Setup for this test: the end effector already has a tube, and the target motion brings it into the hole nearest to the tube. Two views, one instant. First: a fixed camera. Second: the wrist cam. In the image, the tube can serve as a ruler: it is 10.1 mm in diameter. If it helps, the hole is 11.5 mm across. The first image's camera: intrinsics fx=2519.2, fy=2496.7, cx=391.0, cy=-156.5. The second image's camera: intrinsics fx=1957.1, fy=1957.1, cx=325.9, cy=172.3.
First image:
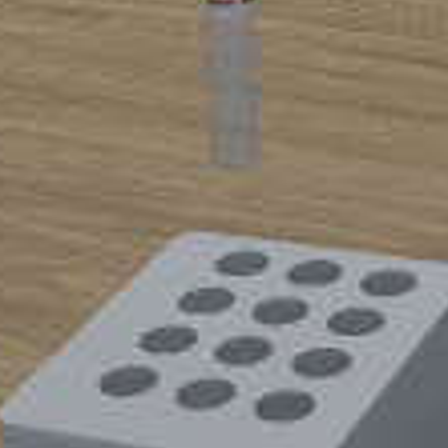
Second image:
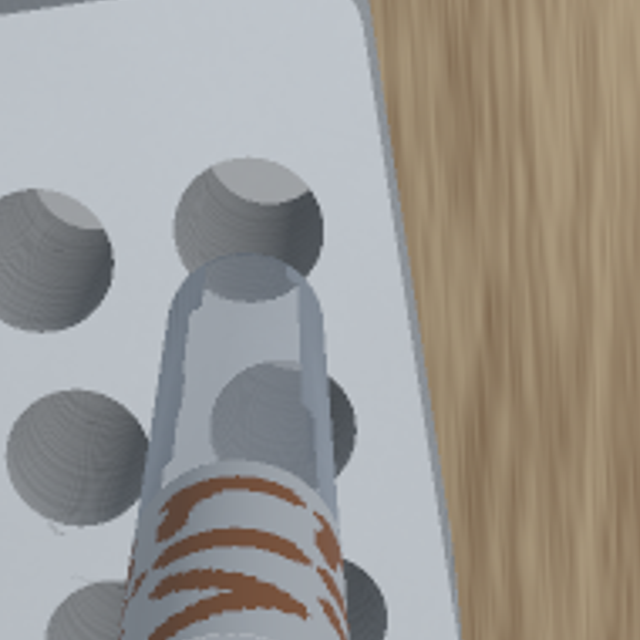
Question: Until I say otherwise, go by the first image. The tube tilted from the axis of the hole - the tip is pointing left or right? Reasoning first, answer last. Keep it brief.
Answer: Tip at [235, 162]
30 mm back along its center line: [229, 24]
If it were straight, that would be at [221, 26]
The difference has a component of 7.9 px right
At about 5.02 px/mm, that's 7.9 / 5.02 = 1.6 mm
Its rear end leans asin(1.6 / 30) = 3° that way, so its tip points left
Answer: Left
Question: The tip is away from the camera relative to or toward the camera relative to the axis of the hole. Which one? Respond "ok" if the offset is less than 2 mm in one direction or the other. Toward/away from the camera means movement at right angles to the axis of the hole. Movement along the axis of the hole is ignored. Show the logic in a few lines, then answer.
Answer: The first image: tip at [235, 162], hole at [242, 263]
The second image: tip at [245, 322], hole at [248, 230]
Let g be the gap along the axis, d the offset away from the first image's camera, and s the offset to the right in the first image
s ≈ 0.7 mm
In the first image it looks 20.6 mm out along the axis: 0.89 g + 0.46 d = 20.6
In the second image it looks 5.9 mm out along the axis: 0.27 g - 0.74 d + 0.61 s = 5.9
Solving: g = 22.7 mm, d = 0.9 mm
Answer: ok
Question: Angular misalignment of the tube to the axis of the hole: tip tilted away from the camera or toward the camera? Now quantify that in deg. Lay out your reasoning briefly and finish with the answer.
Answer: If it were straight, the tube would be seen about 65° from end-on
It's seen about 66° from end-on
Its rear end leans 66 - 65 = 1° away from the camera, so its tip points toward the camera
Answer: Toward, 1°
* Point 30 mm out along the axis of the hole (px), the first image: [228, 131]
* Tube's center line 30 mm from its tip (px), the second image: [238, 522]
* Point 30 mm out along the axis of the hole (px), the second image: [219, 359]
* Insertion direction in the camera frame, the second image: [0.02, -0.23, 0.97]
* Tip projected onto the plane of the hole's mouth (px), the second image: [263, 230]
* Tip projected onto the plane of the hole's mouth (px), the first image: [245, 261]
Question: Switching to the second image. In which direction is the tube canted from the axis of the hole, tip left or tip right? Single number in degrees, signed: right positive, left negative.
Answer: -3
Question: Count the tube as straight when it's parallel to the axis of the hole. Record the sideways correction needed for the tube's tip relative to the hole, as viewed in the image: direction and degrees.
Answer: Right, 3°
